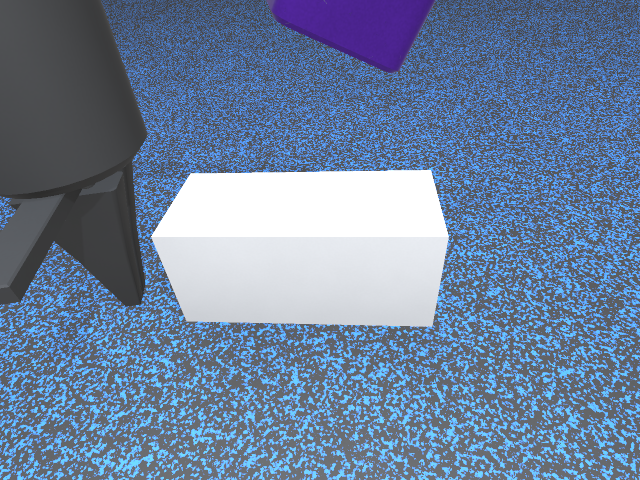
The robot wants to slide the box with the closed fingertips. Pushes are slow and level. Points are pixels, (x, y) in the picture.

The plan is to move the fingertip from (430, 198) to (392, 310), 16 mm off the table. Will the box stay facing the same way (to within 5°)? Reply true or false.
false
